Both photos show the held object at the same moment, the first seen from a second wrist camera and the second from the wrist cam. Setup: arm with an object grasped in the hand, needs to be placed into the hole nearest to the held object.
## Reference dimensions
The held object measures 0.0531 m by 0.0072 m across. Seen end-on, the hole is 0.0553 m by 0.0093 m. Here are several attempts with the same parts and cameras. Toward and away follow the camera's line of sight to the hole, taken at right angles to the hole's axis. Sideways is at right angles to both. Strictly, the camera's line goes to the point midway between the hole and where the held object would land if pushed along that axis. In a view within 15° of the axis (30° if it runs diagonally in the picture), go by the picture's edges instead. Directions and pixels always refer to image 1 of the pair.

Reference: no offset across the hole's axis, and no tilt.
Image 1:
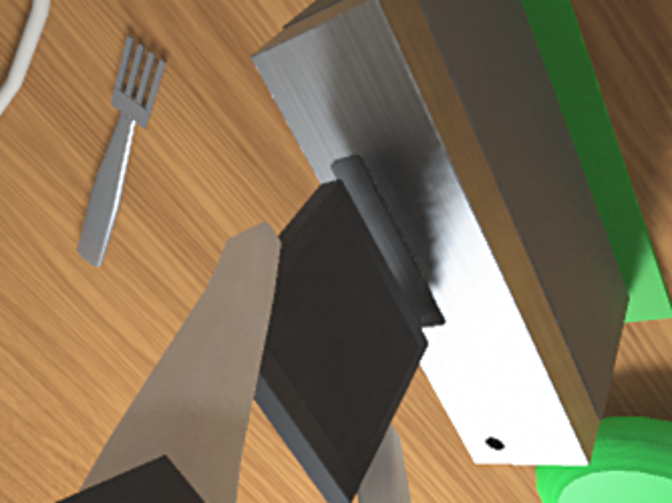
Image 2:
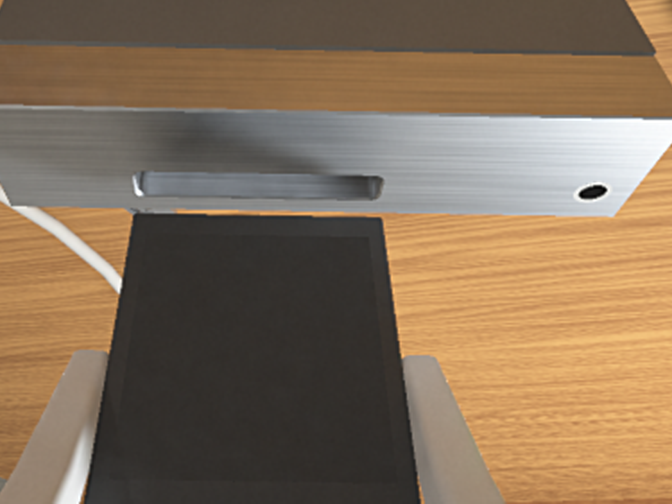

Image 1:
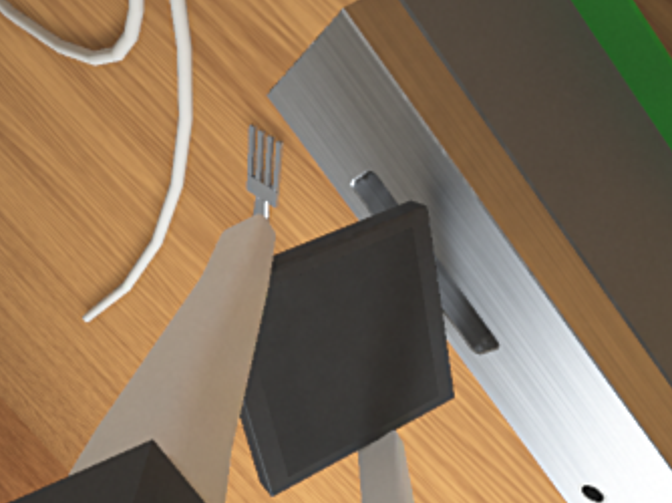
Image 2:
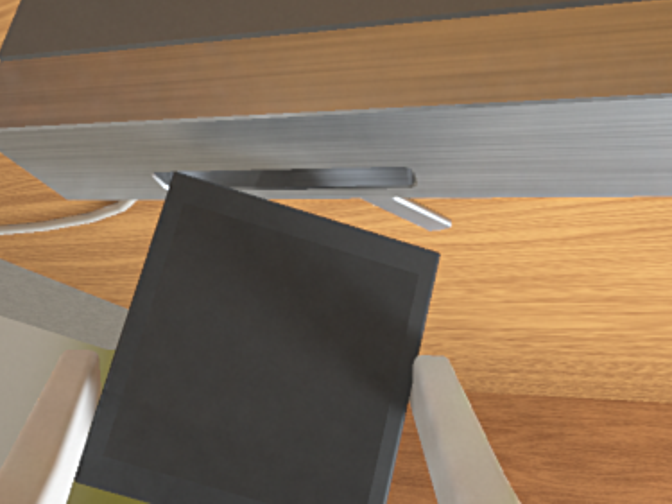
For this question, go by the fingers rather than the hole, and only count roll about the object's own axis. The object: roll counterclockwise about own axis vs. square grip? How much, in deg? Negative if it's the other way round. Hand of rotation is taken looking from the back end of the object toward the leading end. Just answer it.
-6

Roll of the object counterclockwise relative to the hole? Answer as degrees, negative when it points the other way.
-28

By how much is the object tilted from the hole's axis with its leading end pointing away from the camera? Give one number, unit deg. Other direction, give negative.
-10

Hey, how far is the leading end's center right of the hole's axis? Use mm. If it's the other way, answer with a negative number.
8.2

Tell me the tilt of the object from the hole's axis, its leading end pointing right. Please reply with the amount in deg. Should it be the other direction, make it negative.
18

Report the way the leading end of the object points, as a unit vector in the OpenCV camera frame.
[0.85, -0.37, 0.37]

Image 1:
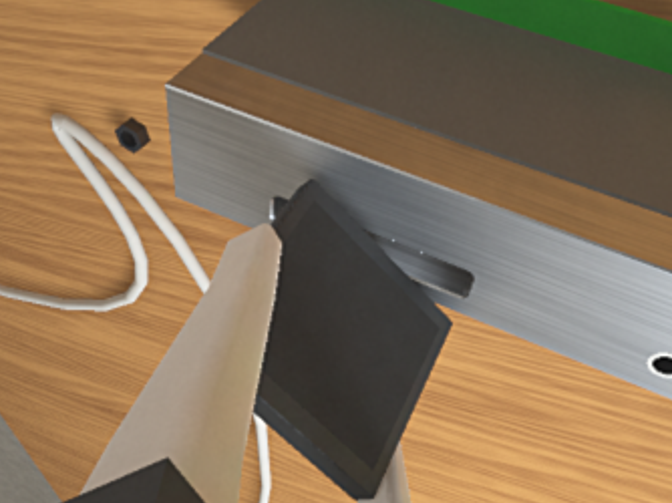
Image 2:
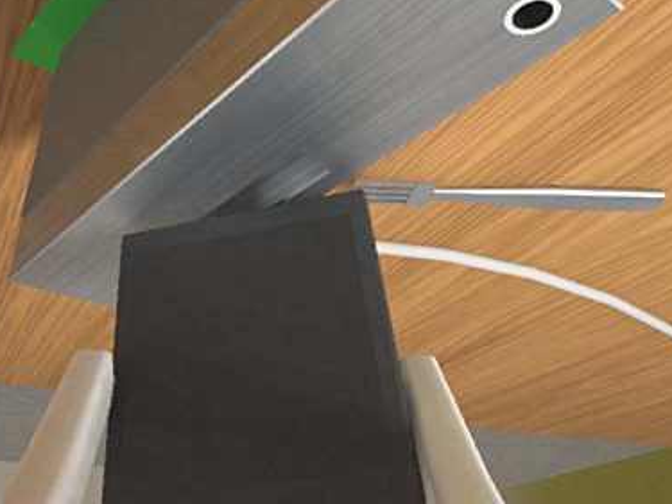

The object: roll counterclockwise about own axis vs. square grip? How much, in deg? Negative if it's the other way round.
16

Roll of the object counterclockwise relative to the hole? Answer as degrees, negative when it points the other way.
-36

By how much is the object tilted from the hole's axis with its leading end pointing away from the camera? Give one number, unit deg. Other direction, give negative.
-2

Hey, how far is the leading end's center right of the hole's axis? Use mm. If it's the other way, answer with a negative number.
3.7

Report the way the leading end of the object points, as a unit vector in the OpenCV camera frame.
[0.43, -0.69, 0.58]
